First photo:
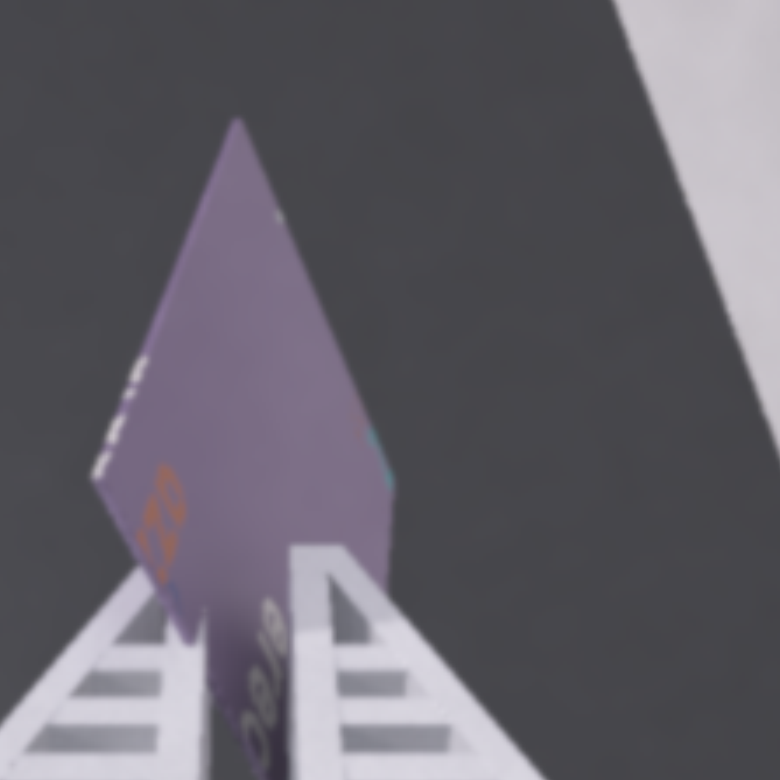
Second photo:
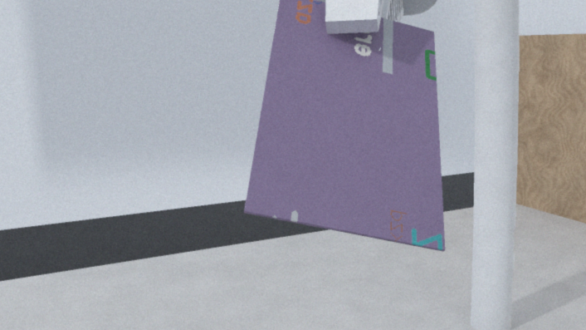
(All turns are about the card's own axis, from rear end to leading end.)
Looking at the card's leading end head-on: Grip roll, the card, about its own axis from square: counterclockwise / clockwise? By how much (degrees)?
Clockwise, 23.5°

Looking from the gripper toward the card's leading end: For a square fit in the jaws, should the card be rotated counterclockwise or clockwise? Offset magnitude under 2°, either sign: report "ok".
Clockwise

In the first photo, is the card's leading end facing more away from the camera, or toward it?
Away

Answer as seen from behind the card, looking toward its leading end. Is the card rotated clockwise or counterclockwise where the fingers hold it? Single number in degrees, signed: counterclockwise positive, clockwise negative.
23.5

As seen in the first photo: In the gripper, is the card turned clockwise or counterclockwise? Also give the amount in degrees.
Counterclockwise, 23.5°
